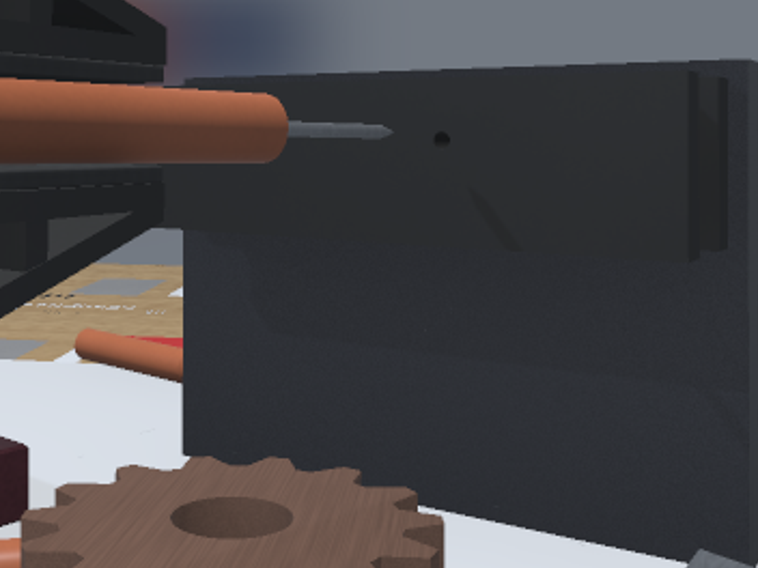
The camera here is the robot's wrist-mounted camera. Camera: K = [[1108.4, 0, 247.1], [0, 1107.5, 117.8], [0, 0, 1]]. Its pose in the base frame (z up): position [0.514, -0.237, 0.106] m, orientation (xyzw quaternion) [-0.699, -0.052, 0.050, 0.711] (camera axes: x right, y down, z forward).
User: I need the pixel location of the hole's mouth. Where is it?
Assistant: [441, 140]

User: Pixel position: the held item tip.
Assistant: [392, 132]

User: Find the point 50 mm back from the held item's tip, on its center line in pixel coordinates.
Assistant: [138, 124]

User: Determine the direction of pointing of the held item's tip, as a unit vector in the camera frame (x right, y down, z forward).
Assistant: [0.70, 0.03, 0.71]

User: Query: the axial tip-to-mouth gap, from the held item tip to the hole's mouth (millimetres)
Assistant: 9.5 mm

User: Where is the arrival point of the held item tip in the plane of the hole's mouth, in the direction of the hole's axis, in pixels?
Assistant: [420, 132]

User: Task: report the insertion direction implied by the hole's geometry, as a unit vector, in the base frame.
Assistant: [0.45, 0.89, 0.00]

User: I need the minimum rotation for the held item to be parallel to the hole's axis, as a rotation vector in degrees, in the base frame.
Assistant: [1, 0, 10]

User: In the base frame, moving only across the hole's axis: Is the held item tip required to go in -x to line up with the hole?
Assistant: no

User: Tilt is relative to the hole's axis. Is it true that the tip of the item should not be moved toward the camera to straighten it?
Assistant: Yes

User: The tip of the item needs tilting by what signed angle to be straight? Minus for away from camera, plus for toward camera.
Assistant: -10°

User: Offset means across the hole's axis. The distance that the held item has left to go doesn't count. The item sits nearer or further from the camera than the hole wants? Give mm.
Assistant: Further, 3.7 mm.

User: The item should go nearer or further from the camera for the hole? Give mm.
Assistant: Nearer, 3.7 mm.

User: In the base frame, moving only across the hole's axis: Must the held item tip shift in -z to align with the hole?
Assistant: yes
